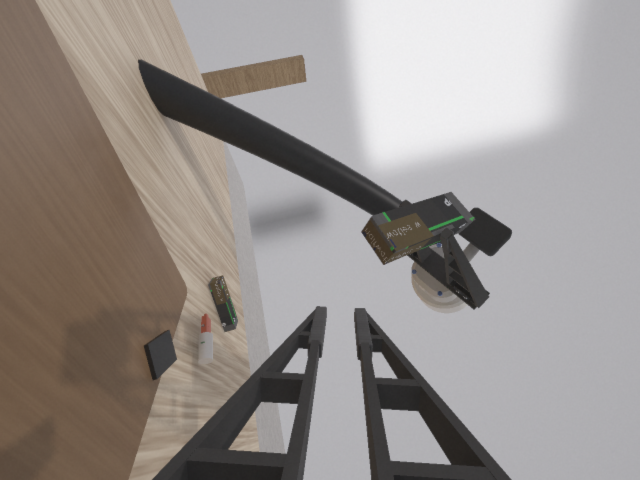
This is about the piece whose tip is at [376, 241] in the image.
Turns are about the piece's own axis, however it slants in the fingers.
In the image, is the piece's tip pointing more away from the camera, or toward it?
Toward
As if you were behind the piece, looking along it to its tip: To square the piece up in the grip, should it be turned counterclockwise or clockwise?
Clockwise
